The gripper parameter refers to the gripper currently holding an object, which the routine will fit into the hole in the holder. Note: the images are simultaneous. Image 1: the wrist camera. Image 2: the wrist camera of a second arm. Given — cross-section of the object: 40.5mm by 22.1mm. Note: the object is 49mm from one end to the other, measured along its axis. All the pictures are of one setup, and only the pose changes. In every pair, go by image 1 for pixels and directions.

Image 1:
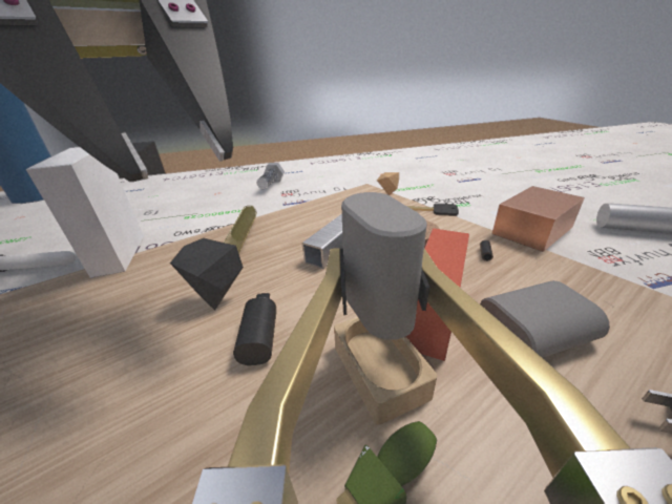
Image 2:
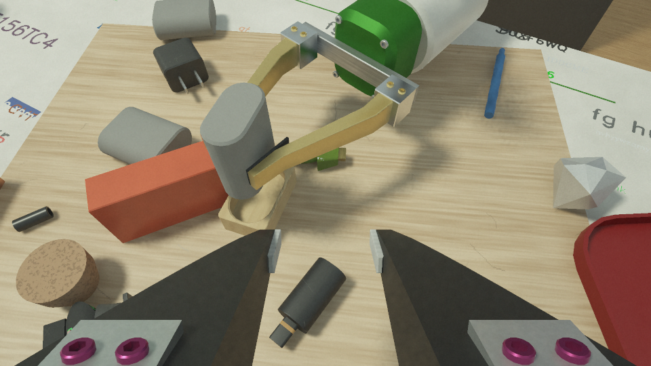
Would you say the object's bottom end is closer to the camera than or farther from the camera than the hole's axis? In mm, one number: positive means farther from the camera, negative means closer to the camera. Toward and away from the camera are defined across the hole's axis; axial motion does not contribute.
+1
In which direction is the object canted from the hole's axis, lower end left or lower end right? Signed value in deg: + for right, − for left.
+0.1
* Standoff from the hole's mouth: 25 mm

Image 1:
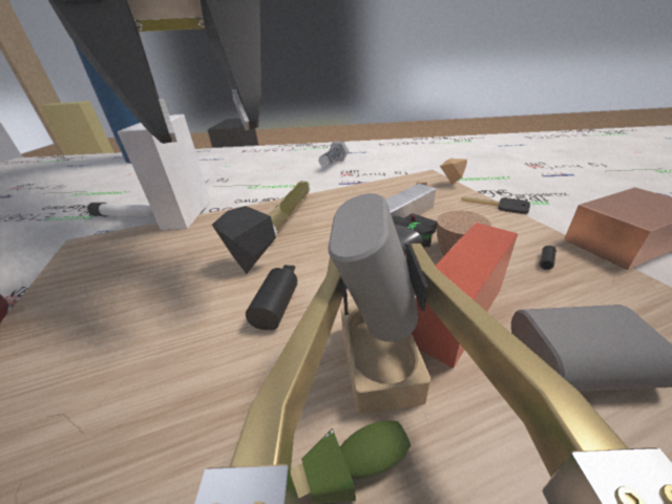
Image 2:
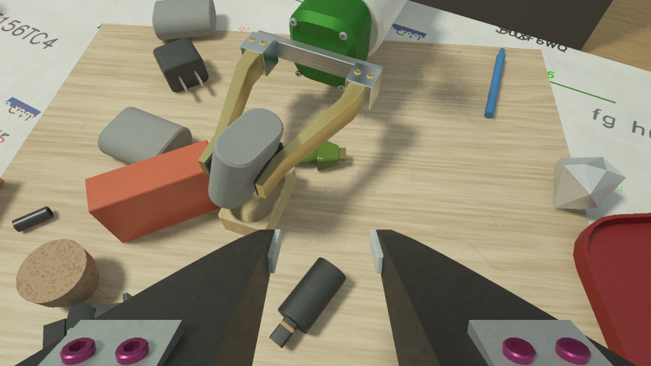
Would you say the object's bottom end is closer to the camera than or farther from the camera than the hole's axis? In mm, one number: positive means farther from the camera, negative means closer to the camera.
+8
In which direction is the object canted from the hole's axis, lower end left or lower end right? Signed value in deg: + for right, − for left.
+17.1
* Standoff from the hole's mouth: 15 mm

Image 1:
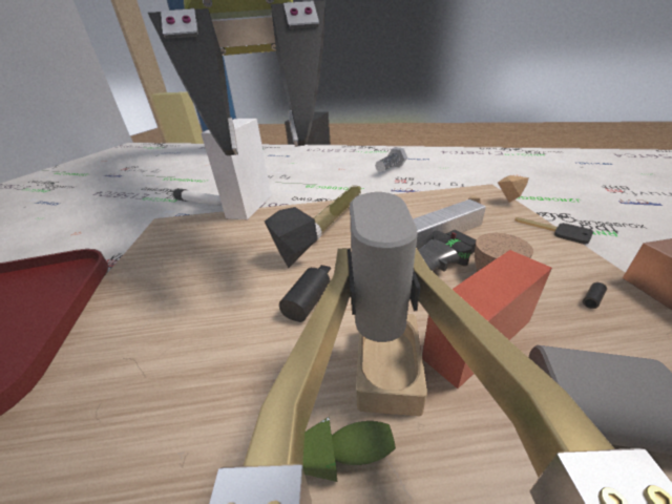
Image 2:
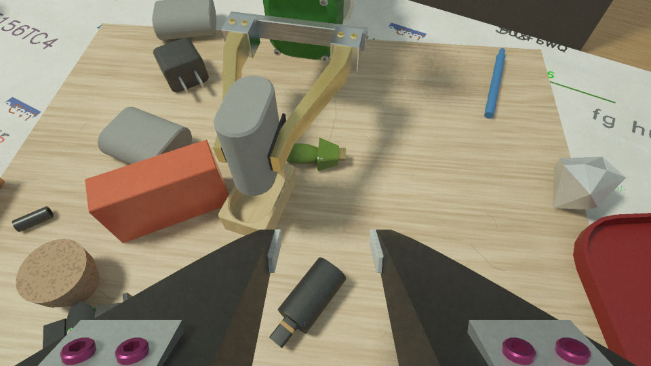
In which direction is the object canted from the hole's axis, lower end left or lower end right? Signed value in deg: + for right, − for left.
-0.6
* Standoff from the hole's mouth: 28 mm
